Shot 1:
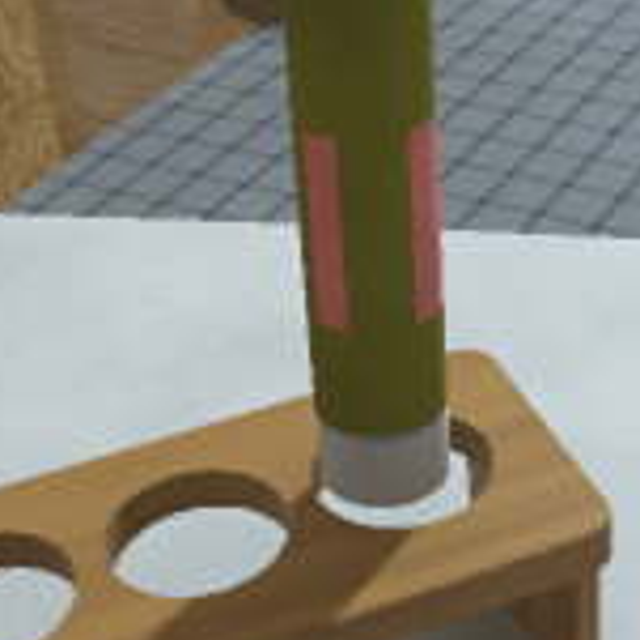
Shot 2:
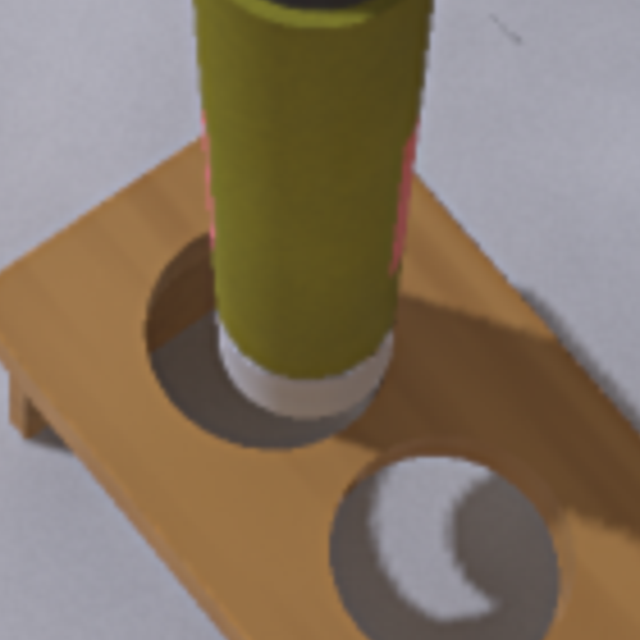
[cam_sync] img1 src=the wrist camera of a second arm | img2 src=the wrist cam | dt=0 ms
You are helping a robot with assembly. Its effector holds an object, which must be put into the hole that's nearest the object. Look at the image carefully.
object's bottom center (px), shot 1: (385, 476)
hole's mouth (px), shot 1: (402, 466)
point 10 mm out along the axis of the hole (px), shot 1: (395, 403)
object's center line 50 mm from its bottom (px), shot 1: (362, 95)
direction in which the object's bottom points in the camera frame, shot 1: [0.04, 0.87, 0.49]
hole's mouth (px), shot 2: (268, 333)
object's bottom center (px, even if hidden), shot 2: (306, 341)
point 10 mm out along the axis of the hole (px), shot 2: (280, 291)
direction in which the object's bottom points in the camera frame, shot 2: [-0.04, 0.27, 0.96]
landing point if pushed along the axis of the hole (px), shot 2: (304, 345)
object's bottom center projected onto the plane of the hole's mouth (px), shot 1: (386, 482)
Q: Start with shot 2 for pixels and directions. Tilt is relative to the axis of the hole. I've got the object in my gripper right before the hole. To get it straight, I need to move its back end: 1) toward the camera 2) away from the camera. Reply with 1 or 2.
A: 2
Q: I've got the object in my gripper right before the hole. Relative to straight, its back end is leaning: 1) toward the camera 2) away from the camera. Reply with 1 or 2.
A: 1
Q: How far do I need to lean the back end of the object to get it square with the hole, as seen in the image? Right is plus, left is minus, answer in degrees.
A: 6°
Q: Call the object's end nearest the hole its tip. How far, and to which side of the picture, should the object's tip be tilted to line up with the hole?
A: 6° to the left
